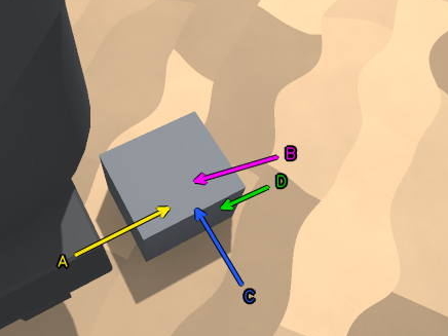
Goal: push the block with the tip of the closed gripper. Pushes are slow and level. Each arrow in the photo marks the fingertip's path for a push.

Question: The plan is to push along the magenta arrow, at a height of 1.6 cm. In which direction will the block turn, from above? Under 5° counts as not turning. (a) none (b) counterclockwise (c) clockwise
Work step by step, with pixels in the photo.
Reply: The push goes from (276, 157) to (195, 180).
In the photo, it goes mostly left.
The center of mass is at (170, 187).
The push's line passes through the center of mass.
Pushing left, through the center of mass, slides it with almost no turn.
Answer: a
